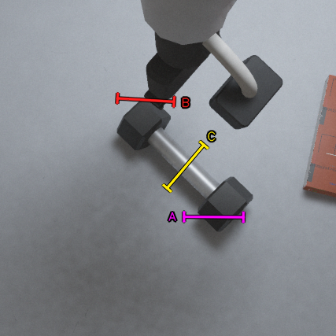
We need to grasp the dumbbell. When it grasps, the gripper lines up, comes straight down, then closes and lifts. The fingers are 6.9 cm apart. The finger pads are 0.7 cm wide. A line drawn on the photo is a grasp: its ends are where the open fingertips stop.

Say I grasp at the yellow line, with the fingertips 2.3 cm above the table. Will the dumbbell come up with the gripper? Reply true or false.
true
